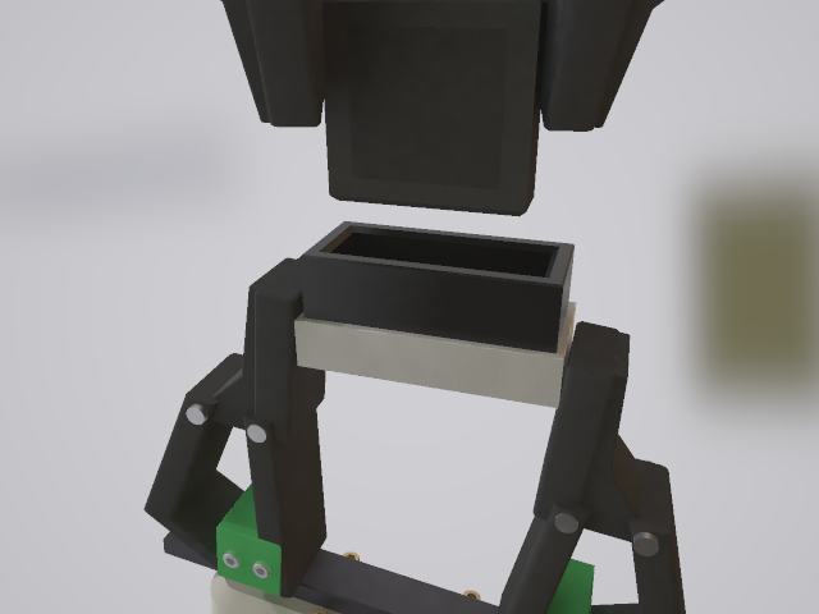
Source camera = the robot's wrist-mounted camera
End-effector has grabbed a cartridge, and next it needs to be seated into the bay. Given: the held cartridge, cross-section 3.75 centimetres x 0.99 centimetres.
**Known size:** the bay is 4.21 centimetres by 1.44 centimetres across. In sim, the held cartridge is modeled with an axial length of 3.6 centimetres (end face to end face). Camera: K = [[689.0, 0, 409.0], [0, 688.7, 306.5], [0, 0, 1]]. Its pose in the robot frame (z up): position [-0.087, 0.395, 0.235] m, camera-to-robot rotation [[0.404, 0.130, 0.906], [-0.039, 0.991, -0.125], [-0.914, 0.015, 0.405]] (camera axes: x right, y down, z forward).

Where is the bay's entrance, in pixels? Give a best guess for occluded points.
(440, 249)
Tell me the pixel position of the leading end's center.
(430, 202)
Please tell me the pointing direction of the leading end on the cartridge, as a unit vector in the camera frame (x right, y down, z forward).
[0.00, 0.90, 0.43]
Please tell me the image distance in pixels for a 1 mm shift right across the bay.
5.1
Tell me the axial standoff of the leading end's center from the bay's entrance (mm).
9.2 mm
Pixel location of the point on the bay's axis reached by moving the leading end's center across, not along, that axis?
(441, 203)
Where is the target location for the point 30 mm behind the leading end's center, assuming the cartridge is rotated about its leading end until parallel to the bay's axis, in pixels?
(433, 33)
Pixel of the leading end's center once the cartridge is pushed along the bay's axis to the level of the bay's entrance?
(430, 248)
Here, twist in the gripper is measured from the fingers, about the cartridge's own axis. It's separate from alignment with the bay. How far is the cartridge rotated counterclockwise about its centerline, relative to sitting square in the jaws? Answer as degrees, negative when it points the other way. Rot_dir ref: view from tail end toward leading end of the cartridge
-17
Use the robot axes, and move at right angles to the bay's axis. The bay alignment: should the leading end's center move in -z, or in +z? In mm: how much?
-z, 1.9 mm
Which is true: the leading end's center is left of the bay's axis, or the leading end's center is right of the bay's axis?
left
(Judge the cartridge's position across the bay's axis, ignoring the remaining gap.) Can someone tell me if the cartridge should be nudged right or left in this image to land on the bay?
It should be nudged right.
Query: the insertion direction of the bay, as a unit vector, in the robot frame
[0.51, 0.84, 0.19]
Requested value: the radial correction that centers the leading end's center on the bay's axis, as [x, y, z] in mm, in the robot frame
[0.4, 0.2, -1.9]
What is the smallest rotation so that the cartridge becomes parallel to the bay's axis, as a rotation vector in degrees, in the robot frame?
[0, 0, 0]
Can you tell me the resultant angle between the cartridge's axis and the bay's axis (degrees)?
0°
